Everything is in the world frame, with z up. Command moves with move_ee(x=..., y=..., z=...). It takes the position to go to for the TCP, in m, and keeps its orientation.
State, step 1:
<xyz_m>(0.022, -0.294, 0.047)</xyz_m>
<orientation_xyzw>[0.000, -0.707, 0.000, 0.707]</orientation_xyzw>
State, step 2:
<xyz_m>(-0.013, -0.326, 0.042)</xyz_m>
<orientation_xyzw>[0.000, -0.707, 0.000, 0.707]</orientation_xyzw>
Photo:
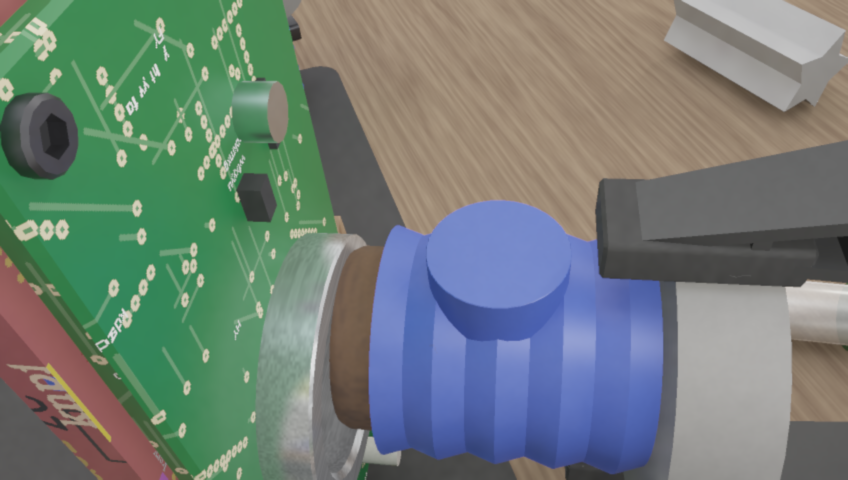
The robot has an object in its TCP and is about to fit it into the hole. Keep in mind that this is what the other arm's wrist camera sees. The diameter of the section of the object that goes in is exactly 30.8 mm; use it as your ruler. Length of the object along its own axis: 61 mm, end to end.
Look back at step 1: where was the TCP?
(0.022, -0.294, 0.047)
